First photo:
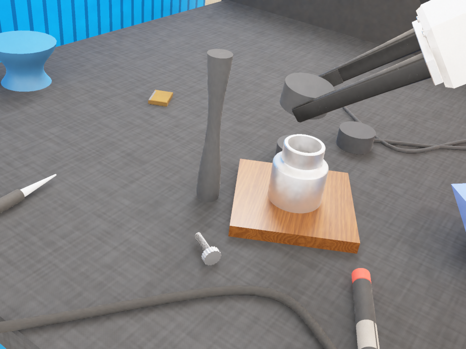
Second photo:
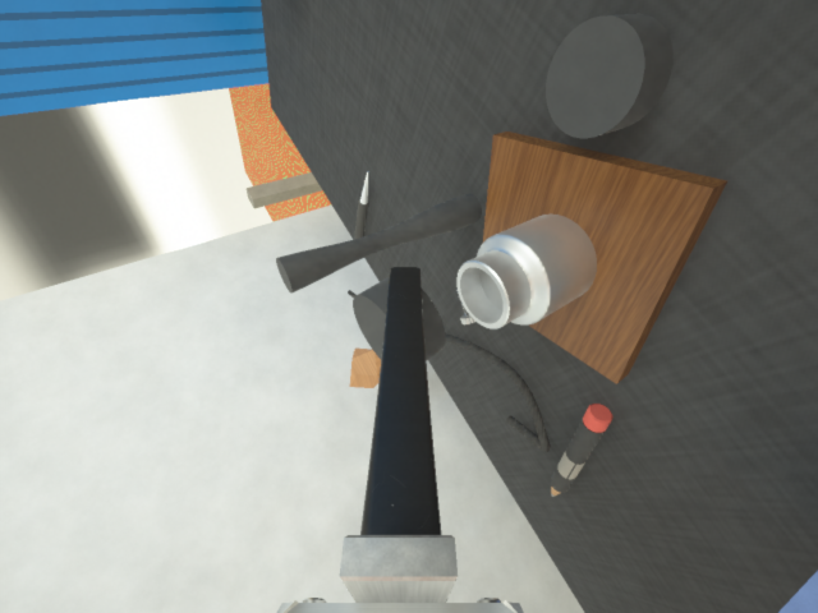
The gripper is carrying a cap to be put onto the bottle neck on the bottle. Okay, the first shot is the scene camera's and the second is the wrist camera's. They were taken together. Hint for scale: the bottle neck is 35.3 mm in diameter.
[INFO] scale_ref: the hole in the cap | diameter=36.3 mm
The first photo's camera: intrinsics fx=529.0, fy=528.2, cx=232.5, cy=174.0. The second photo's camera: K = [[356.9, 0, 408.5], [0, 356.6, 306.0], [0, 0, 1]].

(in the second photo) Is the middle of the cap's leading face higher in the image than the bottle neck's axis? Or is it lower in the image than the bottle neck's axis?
higher

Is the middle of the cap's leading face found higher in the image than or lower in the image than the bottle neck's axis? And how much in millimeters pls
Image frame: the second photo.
higher, 6.1 mm

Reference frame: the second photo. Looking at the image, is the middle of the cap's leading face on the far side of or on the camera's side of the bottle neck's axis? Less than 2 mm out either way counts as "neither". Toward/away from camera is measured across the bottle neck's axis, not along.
far side
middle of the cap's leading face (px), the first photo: (303, 106)
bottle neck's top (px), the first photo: (304, 144)
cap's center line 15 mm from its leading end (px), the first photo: (308, 89)
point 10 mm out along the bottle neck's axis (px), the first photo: (306, 133)
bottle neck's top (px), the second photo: (480, 295)
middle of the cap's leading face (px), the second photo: (414, 313)
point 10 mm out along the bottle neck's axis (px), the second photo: (464, 304)
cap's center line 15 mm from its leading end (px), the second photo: (388, 330)
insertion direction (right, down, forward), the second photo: [0.82, -0.39, 0.42]
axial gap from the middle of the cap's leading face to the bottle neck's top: 33.5 mm
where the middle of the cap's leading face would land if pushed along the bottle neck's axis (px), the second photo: (470, 286)
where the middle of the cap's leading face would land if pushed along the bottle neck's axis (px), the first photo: (296, 142)
